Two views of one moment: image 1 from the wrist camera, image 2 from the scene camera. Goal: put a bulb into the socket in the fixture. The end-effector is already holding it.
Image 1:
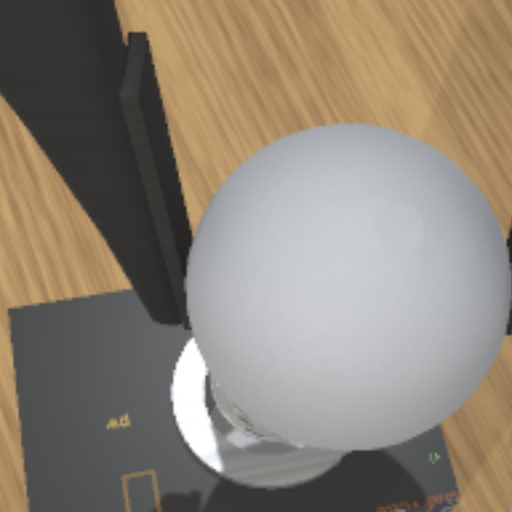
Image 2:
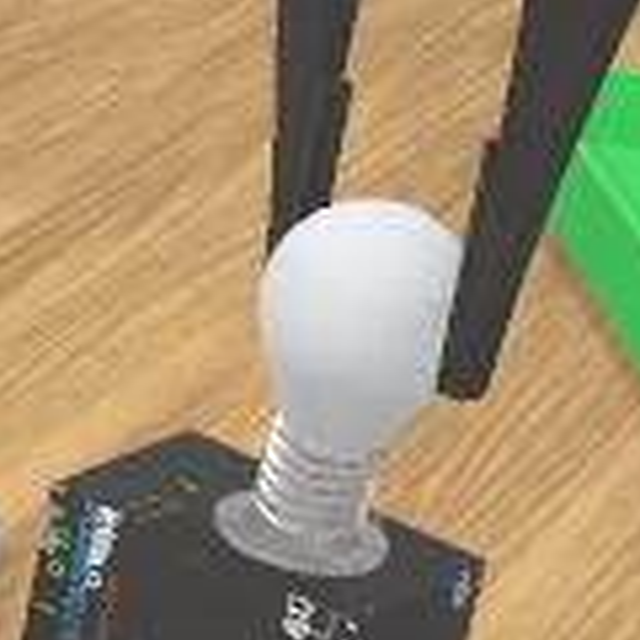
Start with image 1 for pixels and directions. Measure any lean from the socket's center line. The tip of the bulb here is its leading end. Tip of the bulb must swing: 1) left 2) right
2

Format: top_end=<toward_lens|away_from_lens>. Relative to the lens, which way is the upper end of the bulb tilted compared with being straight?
top_end=toward_lens

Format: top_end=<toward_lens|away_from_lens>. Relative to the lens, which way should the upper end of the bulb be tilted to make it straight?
top_end=away_from_lens
